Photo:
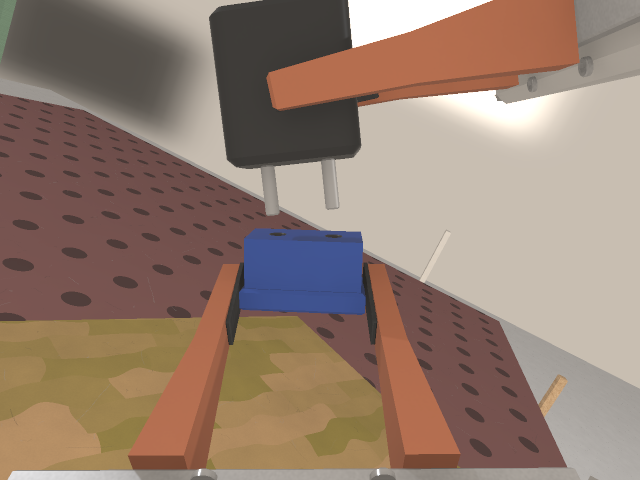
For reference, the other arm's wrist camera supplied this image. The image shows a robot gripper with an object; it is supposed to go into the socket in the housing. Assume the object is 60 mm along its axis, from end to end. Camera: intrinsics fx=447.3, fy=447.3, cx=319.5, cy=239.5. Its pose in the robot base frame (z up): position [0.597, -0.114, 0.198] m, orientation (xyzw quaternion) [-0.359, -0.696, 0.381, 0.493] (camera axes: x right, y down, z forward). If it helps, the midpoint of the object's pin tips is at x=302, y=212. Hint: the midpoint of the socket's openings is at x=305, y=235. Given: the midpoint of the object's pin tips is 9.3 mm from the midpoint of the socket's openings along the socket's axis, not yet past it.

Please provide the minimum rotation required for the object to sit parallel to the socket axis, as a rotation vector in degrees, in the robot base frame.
[-8, 3, 2]
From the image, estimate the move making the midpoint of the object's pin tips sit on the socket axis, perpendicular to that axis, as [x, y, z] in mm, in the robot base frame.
[-9.9, -2.0, -0.1]
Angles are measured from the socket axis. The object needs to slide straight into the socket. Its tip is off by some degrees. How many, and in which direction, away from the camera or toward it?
5 degrees, toward the camera.
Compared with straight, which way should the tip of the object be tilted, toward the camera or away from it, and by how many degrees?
Away from the camera, 5°
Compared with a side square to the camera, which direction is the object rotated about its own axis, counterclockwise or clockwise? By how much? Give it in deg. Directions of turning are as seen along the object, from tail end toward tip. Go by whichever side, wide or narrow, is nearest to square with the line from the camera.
6 deg clockwise
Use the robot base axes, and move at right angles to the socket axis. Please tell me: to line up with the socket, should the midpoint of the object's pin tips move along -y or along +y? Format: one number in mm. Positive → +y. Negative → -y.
-2.0
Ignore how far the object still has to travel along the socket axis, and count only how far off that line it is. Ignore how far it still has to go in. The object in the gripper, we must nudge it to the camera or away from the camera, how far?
Away from the camera, 10.1 mm.
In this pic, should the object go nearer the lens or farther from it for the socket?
Farther
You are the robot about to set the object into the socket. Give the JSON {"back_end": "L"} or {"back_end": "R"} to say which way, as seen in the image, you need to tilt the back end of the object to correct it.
{"back_end": "R"}
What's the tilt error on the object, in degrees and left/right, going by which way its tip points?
7° right
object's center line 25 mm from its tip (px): x=294, y=131
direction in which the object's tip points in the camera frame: [0.10, 0.99, 0.12]
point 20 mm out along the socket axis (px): x=306, y=175
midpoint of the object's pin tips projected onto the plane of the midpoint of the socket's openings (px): x=302, y=241
